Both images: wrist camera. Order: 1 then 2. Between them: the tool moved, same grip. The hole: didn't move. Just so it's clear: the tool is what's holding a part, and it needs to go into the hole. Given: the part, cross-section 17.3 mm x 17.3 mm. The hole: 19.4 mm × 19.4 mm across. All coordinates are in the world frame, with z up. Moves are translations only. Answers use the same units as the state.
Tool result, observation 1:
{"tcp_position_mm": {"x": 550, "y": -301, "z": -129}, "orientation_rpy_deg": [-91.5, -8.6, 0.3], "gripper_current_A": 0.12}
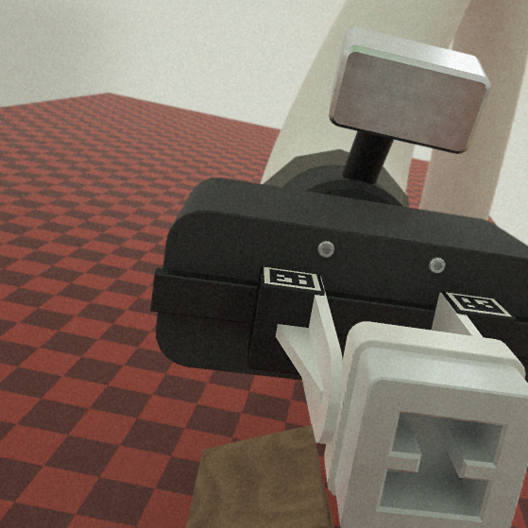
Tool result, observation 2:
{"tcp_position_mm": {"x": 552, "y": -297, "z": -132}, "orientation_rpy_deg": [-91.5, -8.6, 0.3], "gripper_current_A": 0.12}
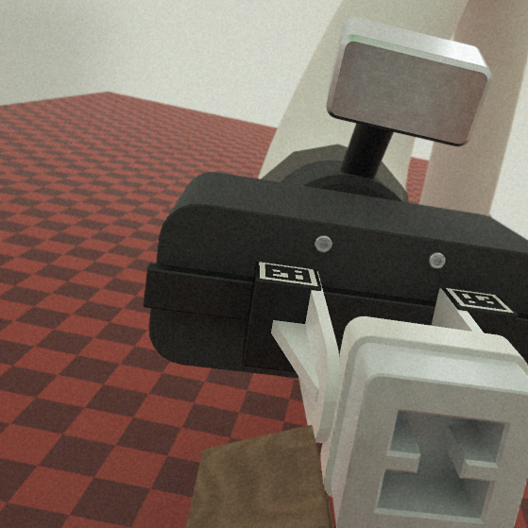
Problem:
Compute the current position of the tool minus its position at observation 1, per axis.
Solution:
{"x": 2, "y": 4, "z": -3}
